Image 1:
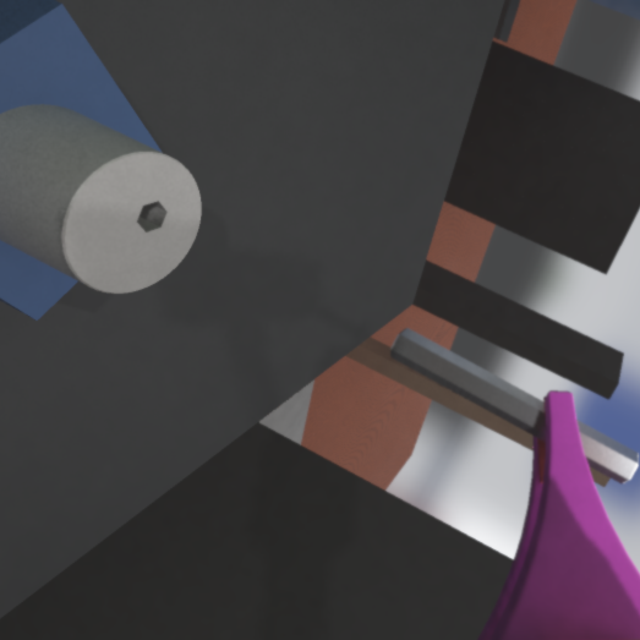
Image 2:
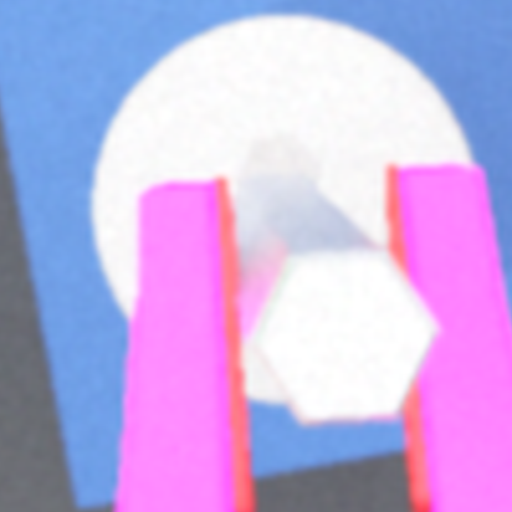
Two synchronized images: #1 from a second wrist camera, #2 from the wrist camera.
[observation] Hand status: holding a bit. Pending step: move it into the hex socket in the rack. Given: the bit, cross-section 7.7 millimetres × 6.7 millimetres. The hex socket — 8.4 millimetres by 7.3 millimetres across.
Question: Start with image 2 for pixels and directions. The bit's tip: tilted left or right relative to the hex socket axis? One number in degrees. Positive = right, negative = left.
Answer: -3

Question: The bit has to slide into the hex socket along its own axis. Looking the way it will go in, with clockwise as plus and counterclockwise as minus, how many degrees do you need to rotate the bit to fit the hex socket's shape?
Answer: -7°

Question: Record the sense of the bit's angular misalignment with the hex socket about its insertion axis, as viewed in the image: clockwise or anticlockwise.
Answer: clockwise

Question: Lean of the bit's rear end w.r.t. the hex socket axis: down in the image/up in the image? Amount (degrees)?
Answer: down, 1 deg

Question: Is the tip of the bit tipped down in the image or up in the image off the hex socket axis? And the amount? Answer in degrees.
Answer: up, 1 deg

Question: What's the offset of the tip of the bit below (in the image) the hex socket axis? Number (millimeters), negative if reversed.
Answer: 0.5
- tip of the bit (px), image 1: (397, 341)
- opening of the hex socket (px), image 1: (152, 216)
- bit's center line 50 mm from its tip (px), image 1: (594, 448)
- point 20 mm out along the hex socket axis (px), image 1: (220, 250)
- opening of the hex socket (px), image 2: (279, 172)
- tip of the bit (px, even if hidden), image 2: (277, 225)
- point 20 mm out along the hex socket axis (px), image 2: (277, 182)
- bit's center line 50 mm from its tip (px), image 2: (329, 312)
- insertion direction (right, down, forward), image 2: [0.11, 0.10, 0.99]
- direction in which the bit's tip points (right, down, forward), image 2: [0.05, 0.09, 1.00]
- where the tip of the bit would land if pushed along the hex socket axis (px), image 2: (283, 178)
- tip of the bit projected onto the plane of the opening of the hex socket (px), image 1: (151, 219)
